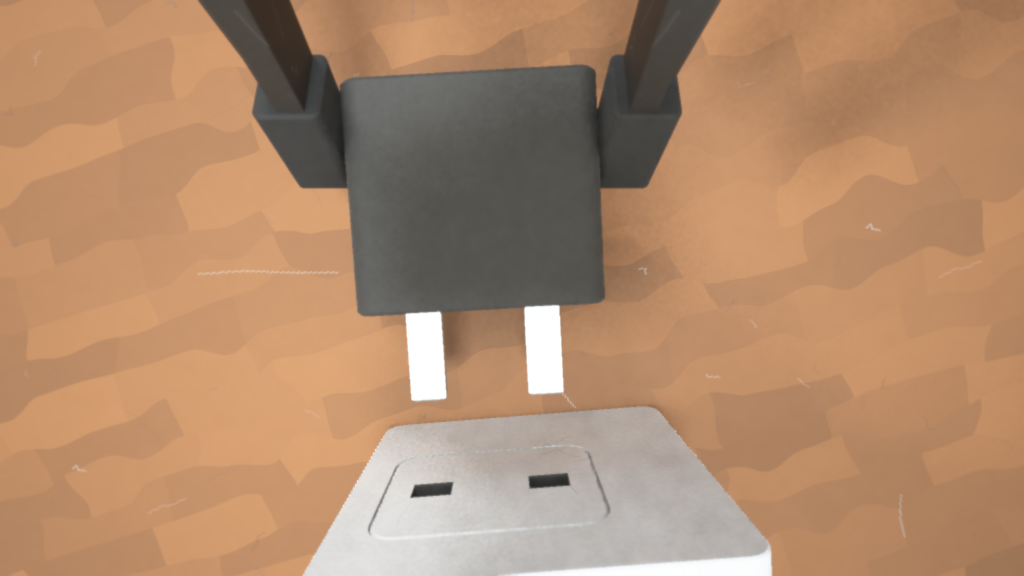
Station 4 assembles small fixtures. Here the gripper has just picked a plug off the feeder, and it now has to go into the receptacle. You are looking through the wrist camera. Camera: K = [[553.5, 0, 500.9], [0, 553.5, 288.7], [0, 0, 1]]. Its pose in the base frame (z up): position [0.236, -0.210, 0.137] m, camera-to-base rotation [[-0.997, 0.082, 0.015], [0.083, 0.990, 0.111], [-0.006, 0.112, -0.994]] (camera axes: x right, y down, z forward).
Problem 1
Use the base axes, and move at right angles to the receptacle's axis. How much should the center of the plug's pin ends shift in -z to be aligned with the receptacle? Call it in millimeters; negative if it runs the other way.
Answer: -4
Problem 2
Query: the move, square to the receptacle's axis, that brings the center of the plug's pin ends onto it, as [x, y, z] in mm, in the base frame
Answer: [0.8, 0.0, 3.7]
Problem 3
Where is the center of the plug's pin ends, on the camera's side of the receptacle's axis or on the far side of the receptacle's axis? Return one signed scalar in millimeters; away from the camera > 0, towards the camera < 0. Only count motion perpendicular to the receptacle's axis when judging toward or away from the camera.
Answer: 4
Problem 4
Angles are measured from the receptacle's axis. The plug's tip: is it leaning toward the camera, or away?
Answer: toward
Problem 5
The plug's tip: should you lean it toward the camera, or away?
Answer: away
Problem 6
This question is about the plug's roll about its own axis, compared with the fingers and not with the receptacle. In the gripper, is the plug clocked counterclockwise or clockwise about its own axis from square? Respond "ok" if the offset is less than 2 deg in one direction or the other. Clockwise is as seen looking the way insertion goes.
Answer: ok
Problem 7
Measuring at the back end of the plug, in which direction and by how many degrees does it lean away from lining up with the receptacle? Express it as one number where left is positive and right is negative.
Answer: -2°
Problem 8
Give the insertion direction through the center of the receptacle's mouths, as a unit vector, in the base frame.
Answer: [0.00, 1.00, 0.00]
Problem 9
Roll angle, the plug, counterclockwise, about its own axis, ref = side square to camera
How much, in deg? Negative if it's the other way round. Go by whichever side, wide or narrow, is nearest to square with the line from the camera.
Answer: -2
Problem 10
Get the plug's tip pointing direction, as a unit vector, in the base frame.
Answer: [0.03, 1.00, 0.03]
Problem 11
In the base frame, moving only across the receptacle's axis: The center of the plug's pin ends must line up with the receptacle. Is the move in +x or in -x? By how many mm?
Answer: 1 mm +x
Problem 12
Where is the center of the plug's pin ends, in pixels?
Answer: (487, 395)
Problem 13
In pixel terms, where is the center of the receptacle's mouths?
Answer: (490, 485)
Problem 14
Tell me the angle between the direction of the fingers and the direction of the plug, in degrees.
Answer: 65
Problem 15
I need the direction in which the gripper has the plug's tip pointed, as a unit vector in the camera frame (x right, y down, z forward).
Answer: [0.06, 1.00, 0.08]
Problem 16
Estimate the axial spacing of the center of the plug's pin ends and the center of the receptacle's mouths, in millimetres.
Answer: 16
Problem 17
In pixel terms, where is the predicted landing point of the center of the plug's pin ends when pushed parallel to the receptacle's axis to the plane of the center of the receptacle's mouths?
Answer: (495, 476)
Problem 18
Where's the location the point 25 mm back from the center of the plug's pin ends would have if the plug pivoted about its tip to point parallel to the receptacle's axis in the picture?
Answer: (476, 265)
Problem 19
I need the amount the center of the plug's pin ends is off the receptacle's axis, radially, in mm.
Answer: 4
